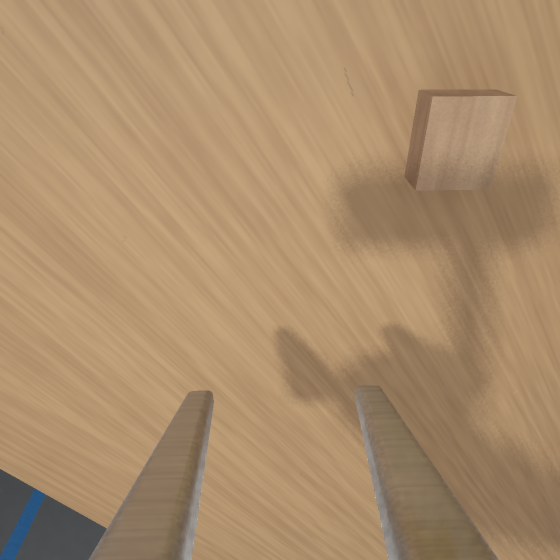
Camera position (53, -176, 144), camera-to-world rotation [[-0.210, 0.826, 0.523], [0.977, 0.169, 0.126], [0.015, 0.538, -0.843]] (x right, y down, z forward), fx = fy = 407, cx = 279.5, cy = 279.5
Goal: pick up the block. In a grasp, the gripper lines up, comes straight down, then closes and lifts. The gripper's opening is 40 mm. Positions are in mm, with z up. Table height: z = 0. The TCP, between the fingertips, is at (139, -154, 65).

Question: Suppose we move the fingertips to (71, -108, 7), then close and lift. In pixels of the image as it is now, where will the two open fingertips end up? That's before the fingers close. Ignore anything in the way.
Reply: (401, 137) and (523, 133)

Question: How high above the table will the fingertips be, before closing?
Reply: 7 mm

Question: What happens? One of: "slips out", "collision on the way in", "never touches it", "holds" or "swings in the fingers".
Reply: holds

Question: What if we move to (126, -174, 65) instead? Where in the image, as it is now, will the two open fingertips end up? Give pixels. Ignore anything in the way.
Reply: (143, 351) and (298, 346)

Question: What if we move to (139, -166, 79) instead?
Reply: (161, 433) and (321, 428)

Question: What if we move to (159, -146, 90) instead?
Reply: (224, 529) and (379, 524)

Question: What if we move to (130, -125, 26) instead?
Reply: (310, 304) and (421, 300)
